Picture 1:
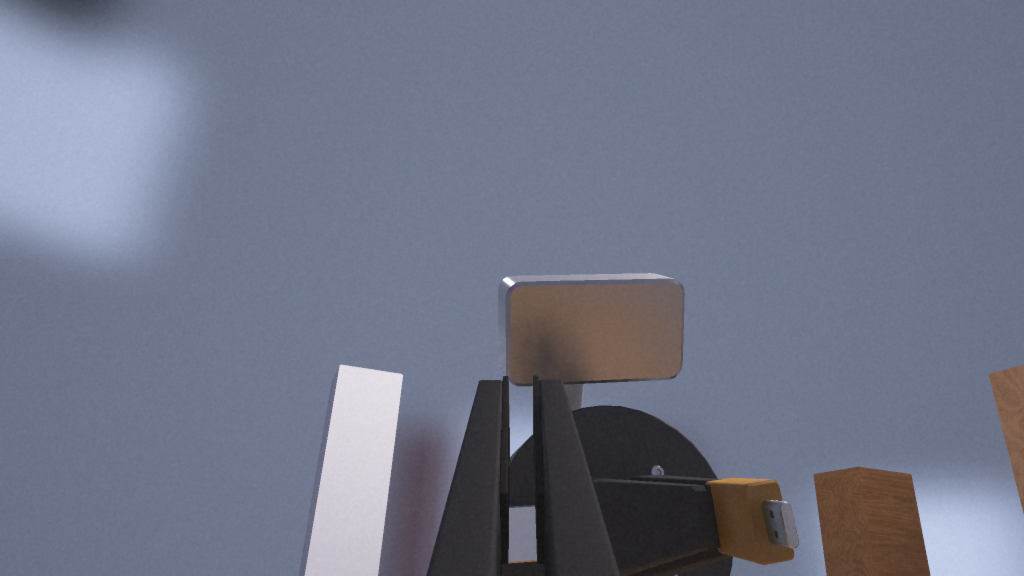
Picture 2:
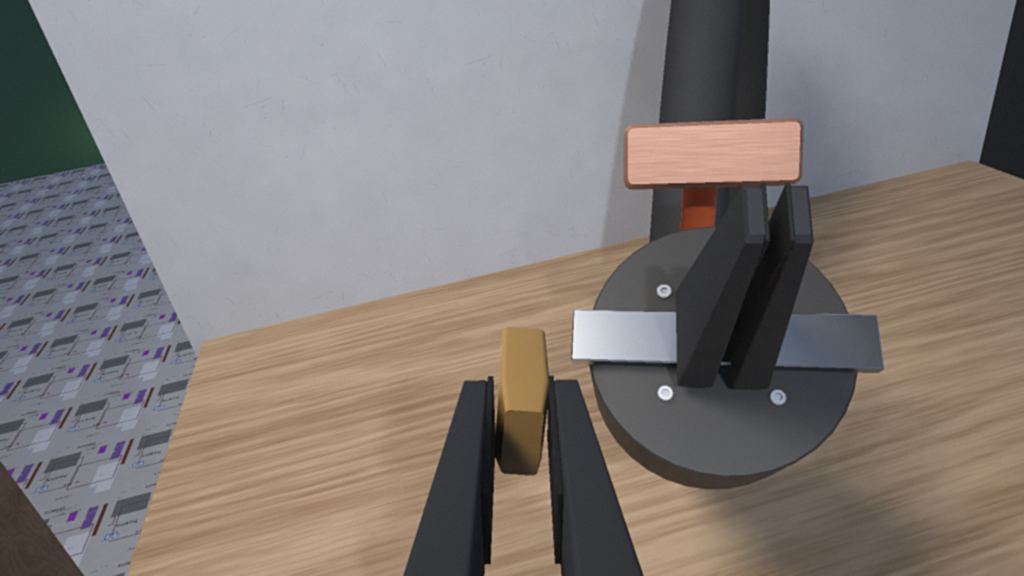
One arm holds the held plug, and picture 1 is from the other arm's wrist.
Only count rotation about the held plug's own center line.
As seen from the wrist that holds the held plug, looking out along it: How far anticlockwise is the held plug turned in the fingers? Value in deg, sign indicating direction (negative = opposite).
-5
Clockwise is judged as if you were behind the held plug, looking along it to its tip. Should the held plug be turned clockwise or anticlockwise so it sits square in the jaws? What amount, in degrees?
anticlockwise, 5 degrees
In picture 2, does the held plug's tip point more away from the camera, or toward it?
away
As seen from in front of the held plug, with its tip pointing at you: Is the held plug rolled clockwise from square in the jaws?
no
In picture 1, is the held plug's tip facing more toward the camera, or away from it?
toward
